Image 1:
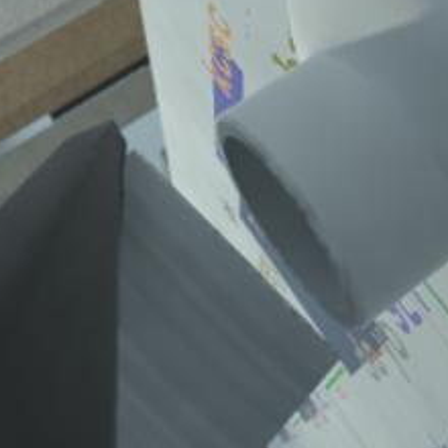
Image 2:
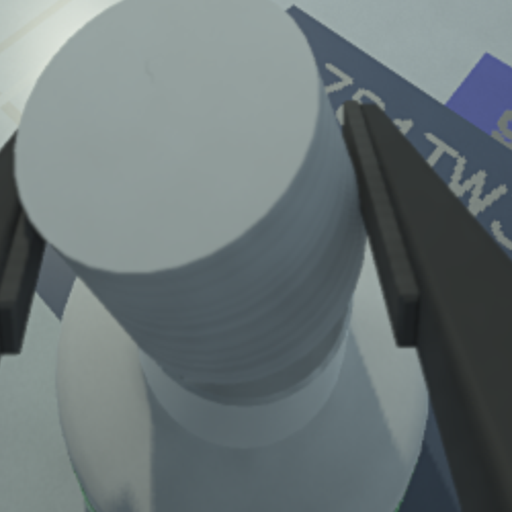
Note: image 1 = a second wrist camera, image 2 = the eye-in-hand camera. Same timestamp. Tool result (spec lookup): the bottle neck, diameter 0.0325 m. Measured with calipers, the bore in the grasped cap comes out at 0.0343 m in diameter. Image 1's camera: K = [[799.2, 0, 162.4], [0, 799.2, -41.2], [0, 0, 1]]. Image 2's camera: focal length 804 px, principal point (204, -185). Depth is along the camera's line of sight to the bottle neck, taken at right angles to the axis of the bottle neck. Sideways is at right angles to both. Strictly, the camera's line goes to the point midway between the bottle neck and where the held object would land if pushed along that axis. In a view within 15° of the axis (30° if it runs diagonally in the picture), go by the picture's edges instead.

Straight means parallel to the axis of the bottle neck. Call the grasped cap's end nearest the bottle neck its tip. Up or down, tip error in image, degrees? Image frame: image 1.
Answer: Up 13°
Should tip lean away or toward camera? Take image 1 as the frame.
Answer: away
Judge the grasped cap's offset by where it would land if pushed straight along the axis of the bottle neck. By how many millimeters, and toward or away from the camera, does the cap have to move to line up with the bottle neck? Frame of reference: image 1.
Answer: 2.8 mm toward the camera.
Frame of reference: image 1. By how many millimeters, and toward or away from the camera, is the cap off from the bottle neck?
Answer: 2.8 mm away from the camera.
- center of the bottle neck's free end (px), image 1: (279, 221)
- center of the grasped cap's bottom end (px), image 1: (232, 246)
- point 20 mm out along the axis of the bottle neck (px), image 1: (155, 309)
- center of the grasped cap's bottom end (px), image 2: (233, 229)
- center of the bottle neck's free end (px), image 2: (240, 271)
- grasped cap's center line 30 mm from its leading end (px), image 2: (166, 111)
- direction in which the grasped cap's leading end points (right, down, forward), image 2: [0.29, 0.77, 0.57]
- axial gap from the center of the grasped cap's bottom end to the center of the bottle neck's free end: 6.9 mm
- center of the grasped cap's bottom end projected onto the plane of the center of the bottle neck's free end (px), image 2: (233, 252)
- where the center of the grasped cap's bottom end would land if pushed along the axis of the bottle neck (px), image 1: (273, 218)
